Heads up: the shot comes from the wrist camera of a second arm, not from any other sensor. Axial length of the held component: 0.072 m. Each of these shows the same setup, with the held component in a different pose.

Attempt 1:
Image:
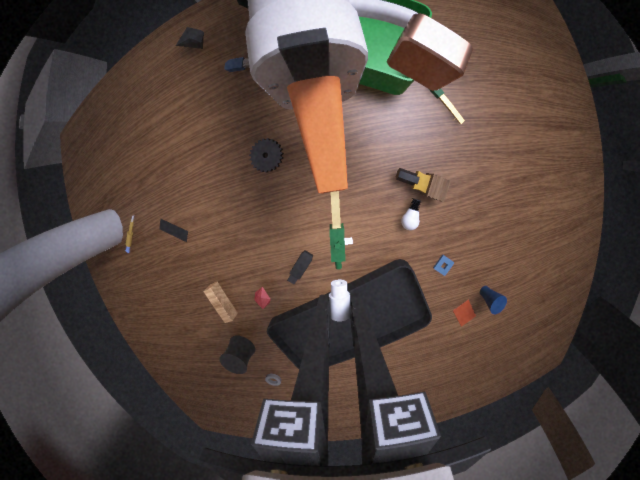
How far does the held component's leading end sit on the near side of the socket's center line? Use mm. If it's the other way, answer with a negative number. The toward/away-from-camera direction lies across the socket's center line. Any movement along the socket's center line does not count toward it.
-7.5
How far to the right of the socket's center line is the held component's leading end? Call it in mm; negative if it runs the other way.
0.2
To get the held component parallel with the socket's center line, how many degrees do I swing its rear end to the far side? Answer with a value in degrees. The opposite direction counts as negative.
4.8

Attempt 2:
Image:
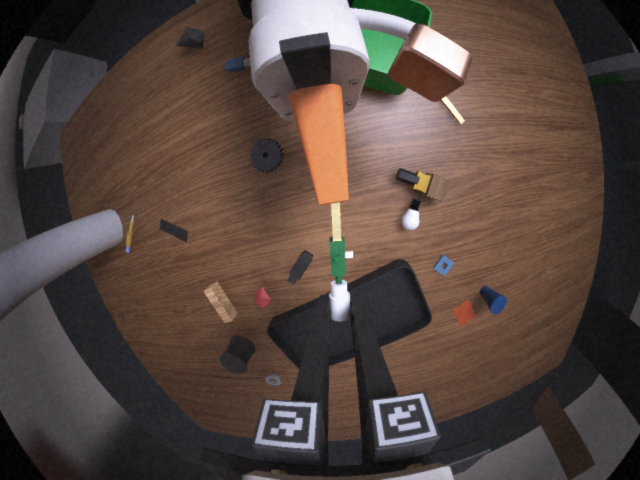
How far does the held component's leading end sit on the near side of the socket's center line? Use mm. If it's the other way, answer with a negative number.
0.0
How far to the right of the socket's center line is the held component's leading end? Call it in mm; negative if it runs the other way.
0.0
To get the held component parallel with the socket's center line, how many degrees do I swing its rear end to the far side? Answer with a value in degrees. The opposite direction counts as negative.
0.0

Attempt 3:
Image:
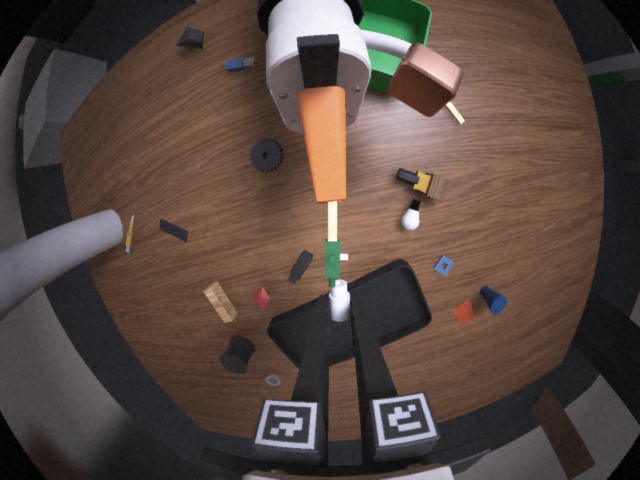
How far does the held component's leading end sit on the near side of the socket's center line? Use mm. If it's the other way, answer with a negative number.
5.4
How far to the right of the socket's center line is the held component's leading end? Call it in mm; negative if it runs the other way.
-4.2
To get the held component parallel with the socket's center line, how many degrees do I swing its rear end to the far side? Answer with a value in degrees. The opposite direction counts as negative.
-8.9

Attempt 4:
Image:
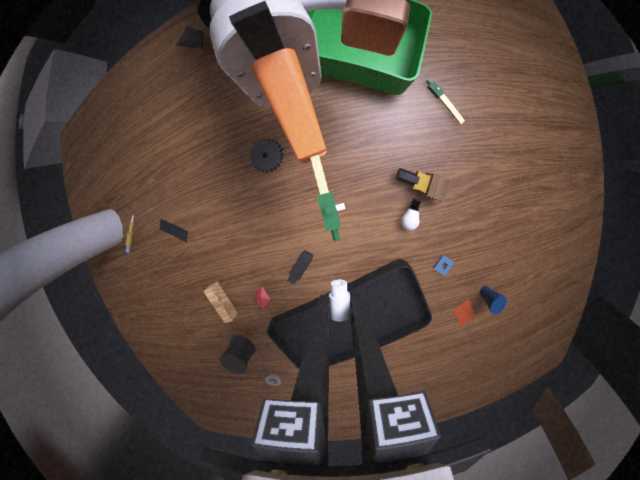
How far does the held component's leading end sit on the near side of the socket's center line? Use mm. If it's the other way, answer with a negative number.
-1.4
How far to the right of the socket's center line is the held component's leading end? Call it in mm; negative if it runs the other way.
-0.2
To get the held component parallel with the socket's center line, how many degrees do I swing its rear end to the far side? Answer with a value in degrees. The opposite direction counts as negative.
-2.8

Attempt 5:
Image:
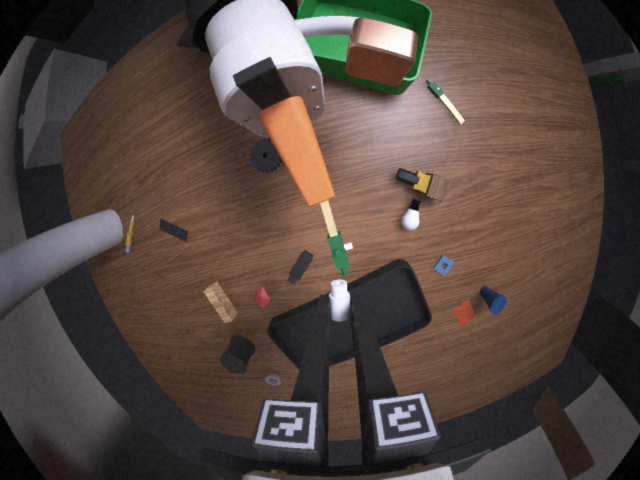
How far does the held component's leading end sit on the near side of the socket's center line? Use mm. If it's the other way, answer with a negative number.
-9.3
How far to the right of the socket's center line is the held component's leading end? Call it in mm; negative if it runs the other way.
4.2
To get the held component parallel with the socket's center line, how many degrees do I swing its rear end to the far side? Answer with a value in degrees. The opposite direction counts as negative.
-0.1

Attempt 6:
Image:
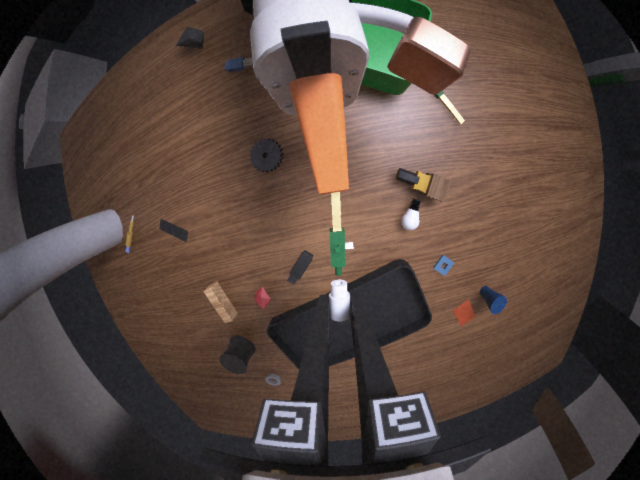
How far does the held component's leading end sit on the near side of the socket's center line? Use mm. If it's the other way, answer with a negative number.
0.1
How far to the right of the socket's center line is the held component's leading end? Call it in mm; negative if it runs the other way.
0.0
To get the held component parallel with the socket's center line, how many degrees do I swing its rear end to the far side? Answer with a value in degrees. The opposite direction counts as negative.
-0.2

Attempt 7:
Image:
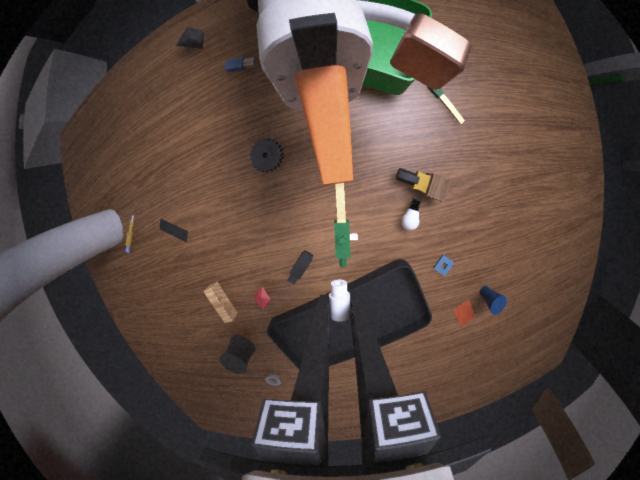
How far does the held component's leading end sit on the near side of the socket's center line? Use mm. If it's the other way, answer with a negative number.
-1.9
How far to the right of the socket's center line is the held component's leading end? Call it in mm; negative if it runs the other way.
2.9
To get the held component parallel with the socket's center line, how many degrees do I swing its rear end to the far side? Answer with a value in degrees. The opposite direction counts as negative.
0.7

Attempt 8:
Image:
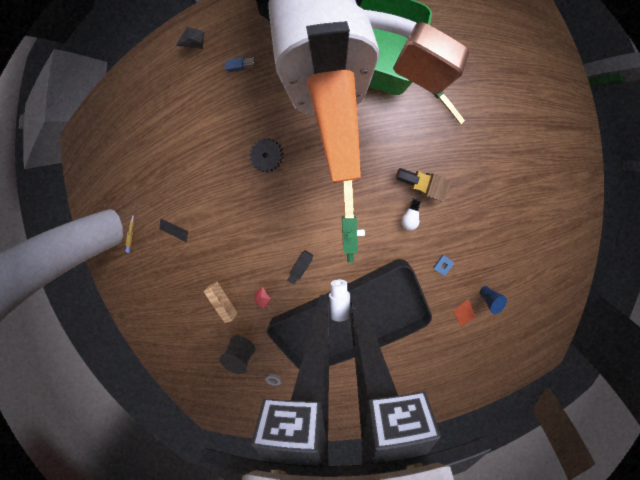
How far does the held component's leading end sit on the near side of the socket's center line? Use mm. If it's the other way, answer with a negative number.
-6.2
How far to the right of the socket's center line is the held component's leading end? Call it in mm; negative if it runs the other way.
7.5
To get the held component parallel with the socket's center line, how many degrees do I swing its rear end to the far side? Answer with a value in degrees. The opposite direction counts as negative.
-2.4
